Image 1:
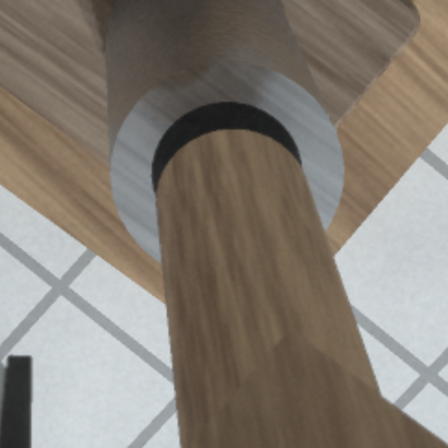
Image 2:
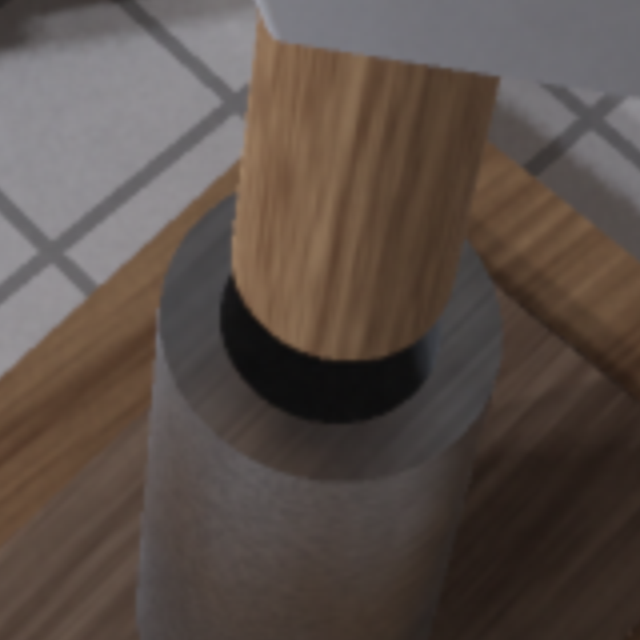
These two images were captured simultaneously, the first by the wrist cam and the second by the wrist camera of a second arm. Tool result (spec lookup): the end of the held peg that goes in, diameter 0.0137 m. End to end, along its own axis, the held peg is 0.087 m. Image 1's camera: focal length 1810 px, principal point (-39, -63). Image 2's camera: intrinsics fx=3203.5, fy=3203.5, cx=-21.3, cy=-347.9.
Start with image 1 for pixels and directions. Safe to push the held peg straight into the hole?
Yes. It's lined up and straight, so slide it straight in.
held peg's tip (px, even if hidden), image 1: (231, 195)
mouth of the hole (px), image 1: (226, 173)
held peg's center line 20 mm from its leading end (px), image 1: (250, 281)
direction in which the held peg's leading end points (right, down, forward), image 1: [0.07, -0.20, 0.98]
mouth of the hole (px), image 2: (330, 321)
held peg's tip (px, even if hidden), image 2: (340, 273)
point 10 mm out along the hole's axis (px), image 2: (343, 244)
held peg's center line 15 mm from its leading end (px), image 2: (361, 149)
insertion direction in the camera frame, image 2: [0.01, 0.63, 0.78]
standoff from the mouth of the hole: 6.2 mm
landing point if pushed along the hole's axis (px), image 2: (332, 320)
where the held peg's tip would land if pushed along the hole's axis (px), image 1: (226, 172)

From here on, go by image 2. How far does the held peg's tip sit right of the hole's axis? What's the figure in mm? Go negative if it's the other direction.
+0.1
